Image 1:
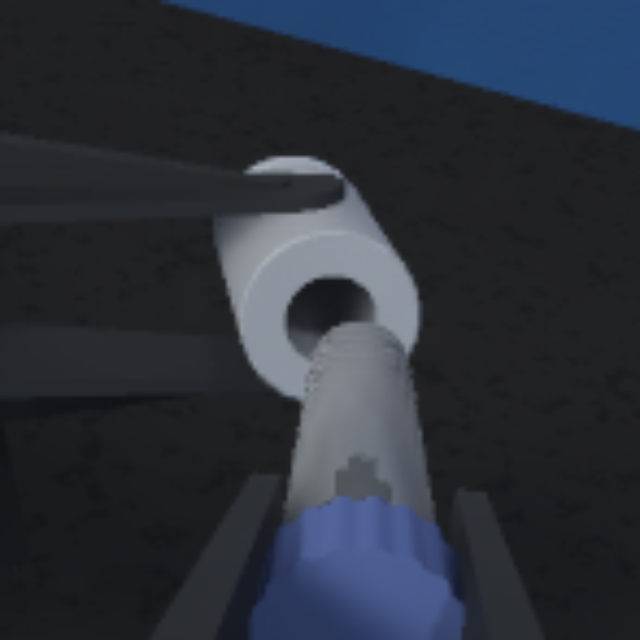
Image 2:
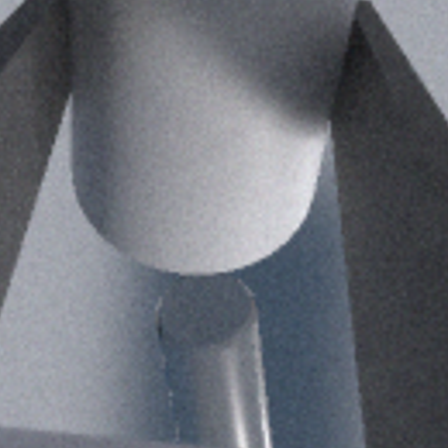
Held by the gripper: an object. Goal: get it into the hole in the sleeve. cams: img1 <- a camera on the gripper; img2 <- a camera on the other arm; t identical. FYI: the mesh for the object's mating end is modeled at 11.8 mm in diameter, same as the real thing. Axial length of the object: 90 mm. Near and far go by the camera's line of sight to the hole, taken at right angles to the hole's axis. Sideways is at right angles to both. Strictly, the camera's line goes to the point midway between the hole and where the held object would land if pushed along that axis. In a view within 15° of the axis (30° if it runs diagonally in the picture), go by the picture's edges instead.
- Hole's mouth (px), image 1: [331, 320]
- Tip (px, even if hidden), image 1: [360, 369]
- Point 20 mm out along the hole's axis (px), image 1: [354, 371]
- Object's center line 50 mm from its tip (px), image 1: [359, 483]
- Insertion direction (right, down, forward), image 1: [-0.20, -0.36, 0.91]
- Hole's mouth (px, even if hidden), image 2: [193, 167]
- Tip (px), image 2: [204, 307]
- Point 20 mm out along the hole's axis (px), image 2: [183, 271]
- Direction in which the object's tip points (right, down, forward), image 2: [-0.09, -0.81, -0.57]
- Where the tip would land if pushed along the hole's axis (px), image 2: [222, 170]
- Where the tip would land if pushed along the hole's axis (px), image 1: [328, 300]

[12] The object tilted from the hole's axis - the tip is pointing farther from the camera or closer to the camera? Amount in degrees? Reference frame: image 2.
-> Farther, 7.8 degrees

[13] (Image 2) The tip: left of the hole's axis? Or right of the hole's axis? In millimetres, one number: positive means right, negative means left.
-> 3

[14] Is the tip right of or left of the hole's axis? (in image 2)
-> Right

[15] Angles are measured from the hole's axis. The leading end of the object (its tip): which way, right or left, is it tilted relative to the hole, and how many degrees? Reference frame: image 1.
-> Right, 4.8°
